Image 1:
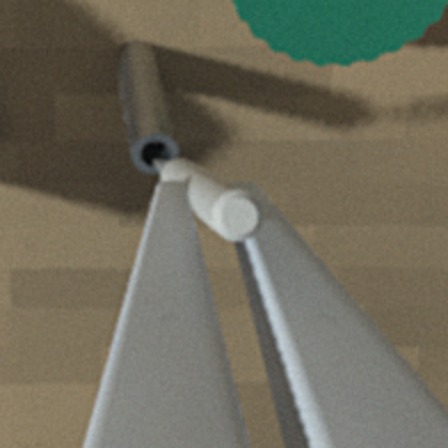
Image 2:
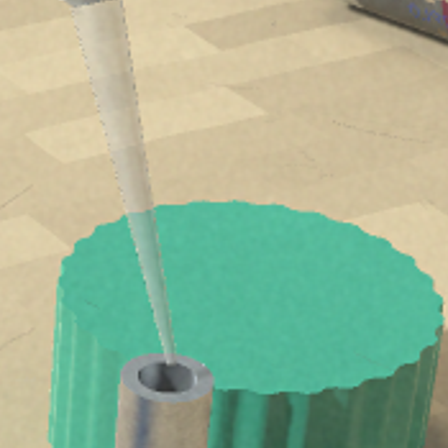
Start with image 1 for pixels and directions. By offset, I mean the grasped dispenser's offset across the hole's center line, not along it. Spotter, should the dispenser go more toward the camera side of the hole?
Yes
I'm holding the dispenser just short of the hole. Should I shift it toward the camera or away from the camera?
I should shift it toward the camera.
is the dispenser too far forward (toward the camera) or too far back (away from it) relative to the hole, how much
too far back, 1 mm
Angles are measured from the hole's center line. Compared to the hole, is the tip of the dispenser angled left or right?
Left.
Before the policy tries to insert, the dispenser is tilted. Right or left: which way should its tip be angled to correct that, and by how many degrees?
Right, 5.4 degrees
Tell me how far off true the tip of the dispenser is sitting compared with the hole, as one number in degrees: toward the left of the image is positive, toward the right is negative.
5.4°
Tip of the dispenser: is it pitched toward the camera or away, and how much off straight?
Away, 27.4°
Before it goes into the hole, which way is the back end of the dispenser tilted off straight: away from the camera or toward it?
The back end is tilted 27.4° toward the camera.
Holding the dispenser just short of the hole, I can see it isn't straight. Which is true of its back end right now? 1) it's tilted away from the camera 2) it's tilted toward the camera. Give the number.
2
